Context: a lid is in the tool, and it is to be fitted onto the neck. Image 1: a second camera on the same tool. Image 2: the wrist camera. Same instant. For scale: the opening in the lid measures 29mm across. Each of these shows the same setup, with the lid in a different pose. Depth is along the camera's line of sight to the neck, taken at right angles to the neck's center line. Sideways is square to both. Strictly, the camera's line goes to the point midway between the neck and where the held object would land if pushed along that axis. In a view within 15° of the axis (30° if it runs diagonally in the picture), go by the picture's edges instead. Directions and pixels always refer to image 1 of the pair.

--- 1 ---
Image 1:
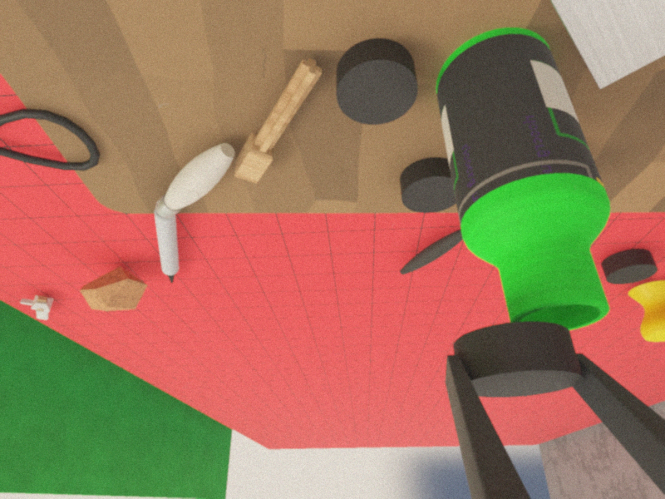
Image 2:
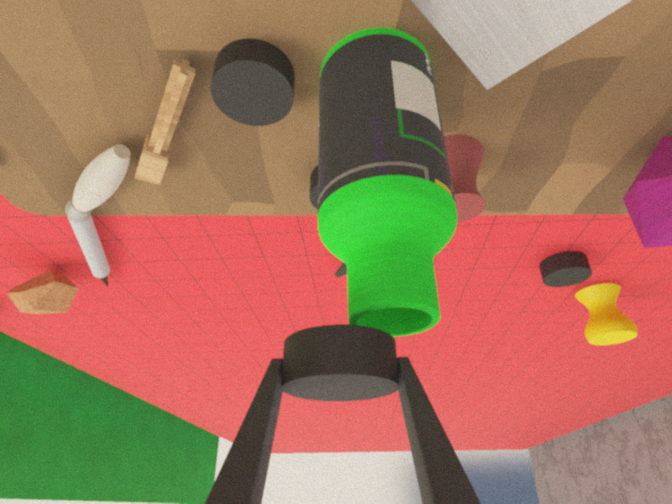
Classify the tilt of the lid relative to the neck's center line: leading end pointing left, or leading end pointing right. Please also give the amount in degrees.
0°
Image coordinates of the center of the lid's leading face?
(509, 340)
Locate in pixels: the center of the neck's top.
(558, 319)
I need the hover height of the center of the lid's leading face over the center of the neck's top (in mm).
6.6 mm

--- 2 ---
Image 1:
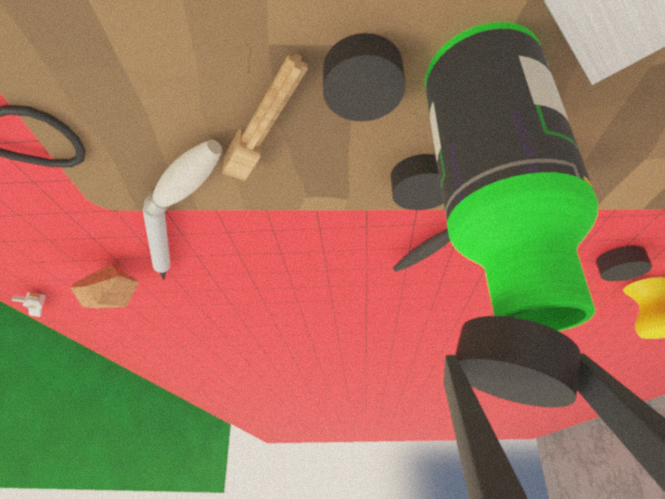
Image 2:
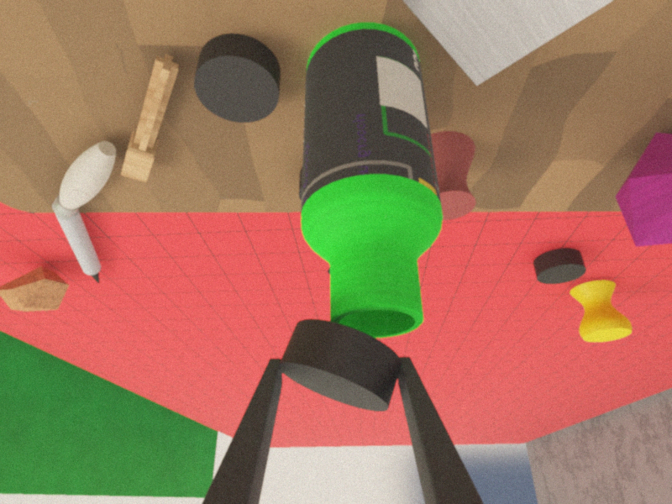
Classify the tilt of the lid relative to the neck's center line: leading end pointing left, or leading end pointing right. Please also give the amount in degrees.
Right, 19°
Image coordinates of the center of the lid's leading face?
(517, 341)
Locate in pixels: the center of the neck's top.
(544, 320)
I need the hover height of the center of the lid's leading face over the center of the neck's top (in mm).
5.9 mm

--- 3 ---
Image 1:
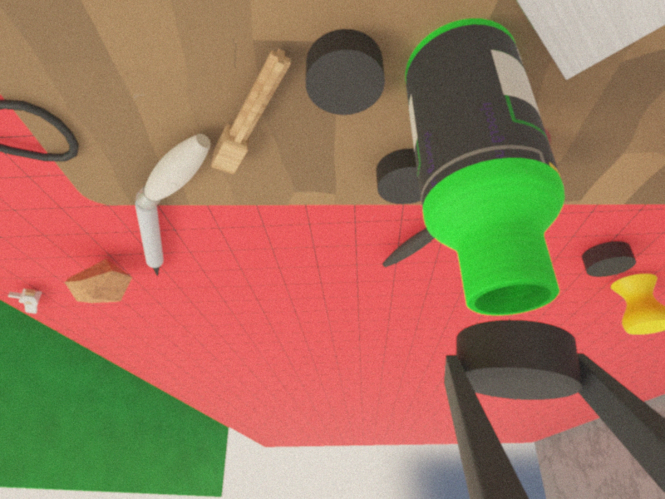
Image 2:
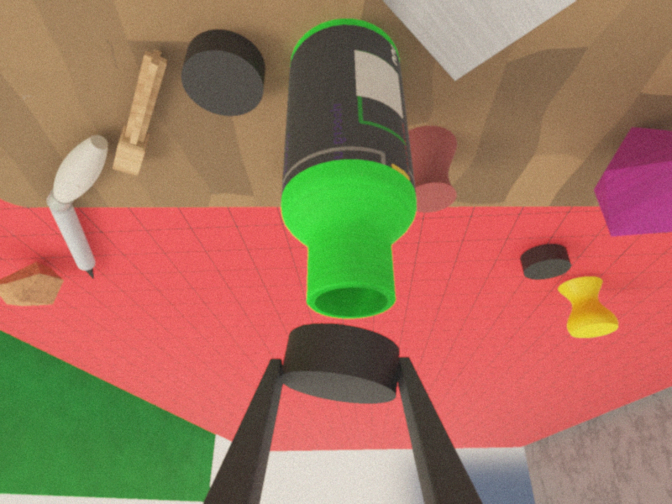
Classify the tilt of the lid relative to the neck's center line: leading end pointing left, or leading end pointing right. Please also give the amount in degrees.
Right, 8°
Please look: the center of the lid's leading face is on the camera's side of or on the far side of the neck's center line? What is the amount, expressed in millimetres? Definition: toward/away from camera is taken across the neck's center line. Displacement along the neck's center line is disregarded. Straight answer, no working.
Camera's side, 1.4 mm
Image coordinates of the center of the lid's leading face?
(513, 340)
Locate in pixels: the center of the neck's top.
(511, 299)
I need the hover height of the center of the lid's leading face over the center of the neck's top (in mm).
13.3 mm

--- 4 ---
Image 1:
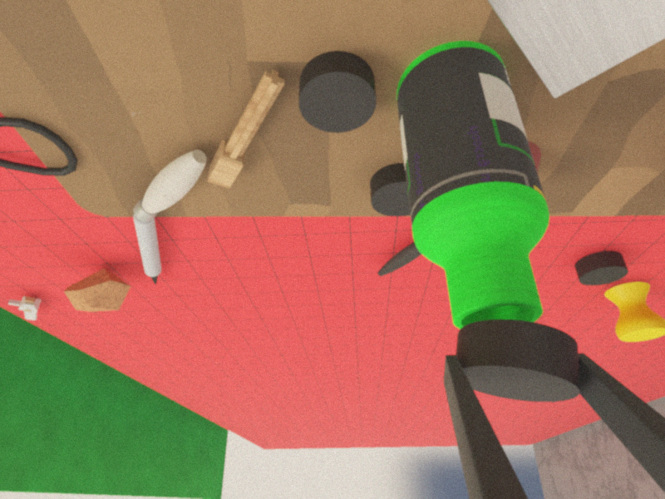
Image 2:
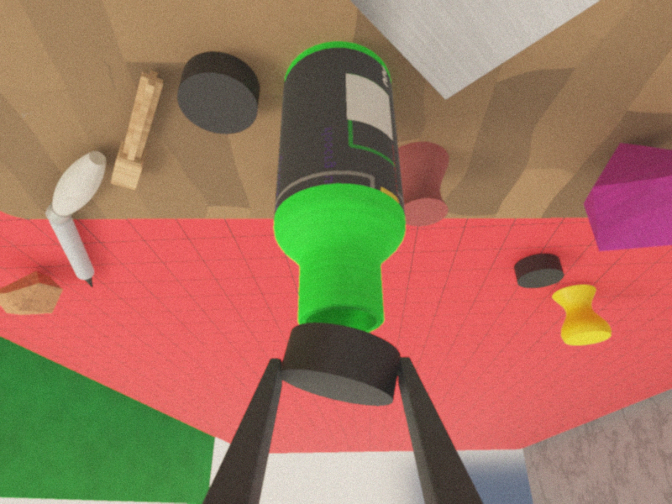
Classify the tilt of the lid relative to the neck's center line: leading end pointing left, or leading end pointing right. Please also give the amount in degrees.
Right, 13°
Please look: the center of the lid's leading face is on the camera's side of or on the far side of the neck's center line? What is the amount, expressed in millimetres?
Camera's side, 6.6 mm
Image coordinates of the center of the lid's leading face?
(514, 340)
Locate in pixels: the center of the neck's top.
(497, 319)
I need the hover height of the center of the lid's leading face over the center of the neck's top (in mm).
9.7 mm

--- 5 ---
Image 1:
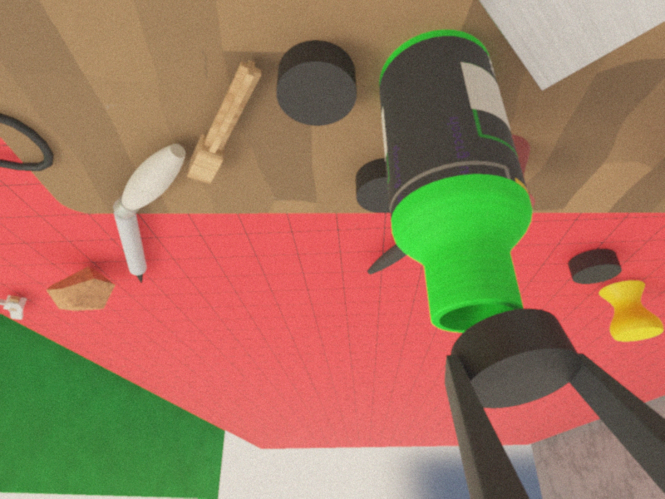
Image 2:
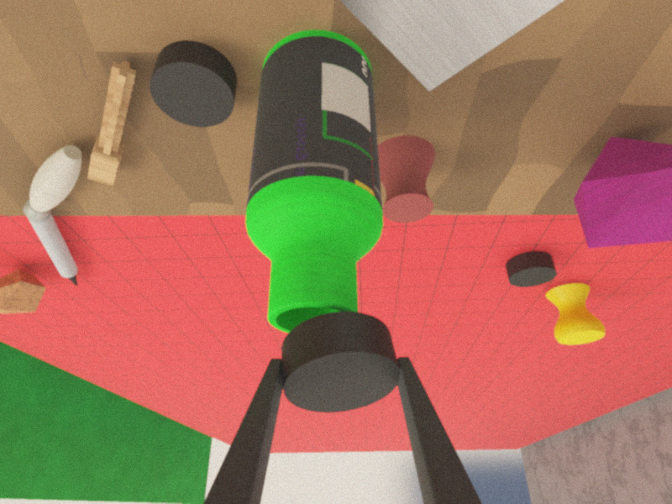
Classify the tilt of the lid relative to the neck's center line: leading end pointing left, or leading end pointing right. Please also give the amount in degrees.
Left, 12°
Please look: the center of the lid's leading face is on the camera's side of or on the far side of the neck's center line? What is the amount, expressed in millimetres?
Far side, 3.0 mm
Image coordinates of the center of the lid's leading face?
(503, 341)
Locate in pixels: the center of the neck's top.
(476, 318)
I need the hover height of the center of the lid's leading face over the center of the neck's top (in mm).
7.3 mm

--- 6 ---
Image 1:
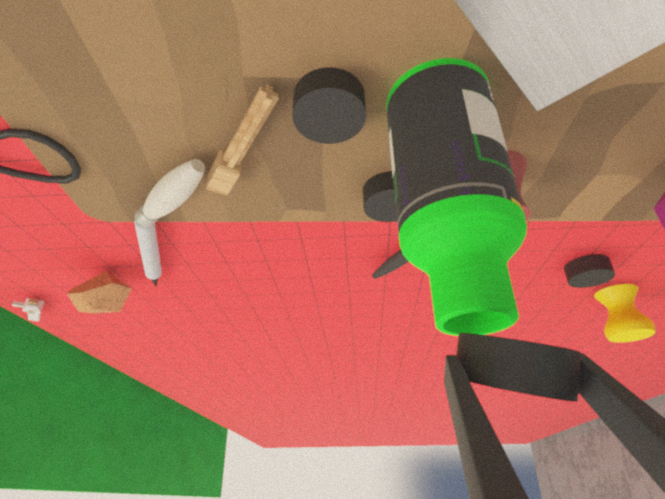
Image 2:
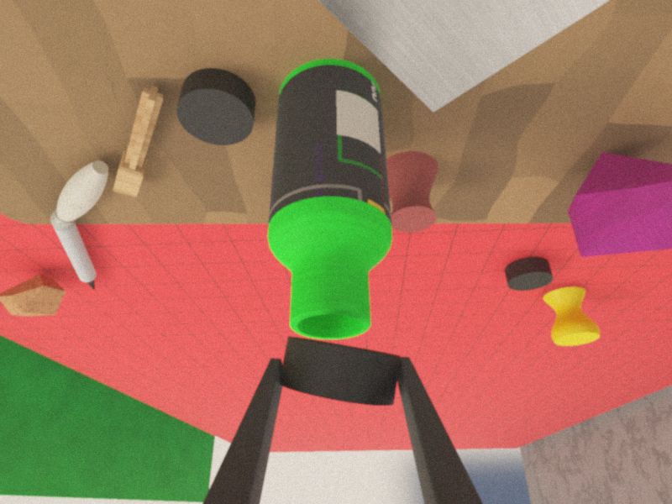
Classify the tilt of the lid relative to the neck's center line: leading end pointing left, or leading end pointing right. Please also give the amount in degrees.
Right, 16°
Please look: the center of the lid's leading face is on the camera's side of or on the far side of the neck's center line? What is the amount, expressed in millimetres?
Camera's side, 16.5 mm
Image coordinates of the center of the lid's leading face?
(516, 342)
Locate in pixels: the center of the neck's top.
(476, 323)
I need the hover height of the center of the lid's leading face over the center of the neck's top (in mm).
12.9 mm
